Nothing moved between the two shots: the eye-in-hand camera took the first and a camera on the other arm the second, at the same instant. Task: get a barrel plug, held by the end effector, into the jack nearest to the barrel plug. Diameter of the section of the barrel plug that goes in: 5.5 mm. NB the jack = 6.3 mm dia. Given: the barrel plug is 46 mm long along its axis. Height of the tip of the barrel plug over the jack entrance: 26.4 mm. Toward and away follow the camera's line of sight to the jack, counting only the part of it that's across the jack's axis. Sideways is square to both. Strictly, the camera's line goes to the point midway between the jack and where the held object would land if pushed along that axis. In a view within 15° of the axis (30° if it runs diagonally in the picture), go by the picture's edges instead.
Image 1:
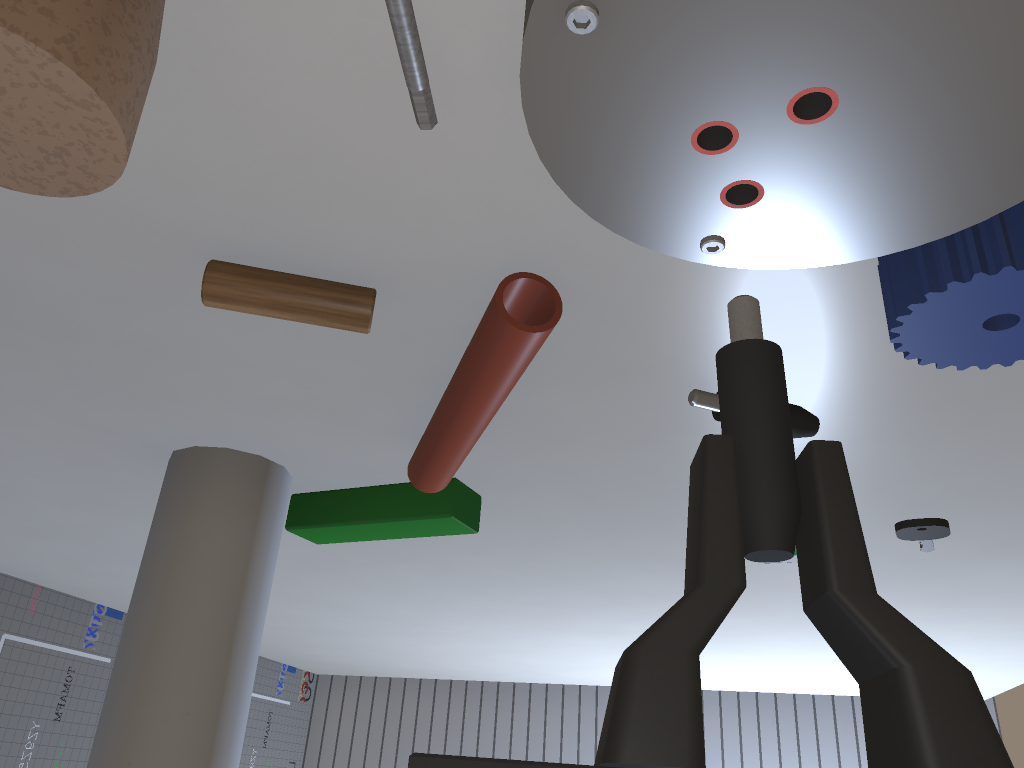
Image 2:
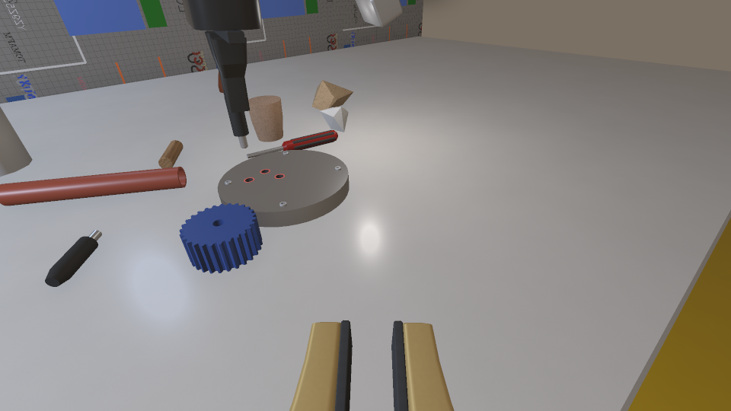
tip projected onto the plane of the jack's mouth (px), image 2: [252, 178]
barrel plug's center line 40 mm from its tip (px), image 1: [765, 518]
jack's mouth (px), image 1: [741, 194]
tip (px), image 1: [742, 300]
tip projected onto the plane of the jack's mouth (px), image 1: [734, 184]
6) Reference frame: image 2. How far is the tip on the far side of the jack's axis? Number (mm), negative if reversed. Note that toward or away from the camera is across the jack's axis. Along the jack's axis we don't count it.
2.3
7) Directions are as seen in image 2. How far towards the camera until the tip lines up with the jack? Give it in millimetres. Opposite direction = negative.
2.3
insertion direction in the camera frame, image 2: [0.03, 0.83, 0.55]
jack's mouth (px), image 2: [249, 179]
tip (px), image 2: [244, 147]
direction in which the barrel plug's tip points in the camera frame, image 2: [0.02, 0.82, 0.57]
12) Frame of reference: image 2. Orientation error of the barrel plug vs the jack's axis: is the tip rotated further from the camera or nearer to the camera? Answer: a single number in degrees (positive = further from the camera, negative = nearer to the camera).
1.4
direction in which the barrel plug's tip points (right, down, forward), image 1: [0.04, -0.89, 0.45]
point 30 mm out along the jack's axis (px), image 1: [752, 326]
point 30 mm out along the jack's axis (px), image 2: [240, 144]
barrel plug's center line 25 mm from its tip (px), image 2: [237, 115]
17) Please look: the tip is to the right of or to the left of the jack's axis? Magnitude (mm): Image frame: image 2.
right, 2.4 mm
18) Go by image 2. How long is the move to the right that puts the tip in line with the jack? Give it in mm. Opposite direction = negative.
-2.4
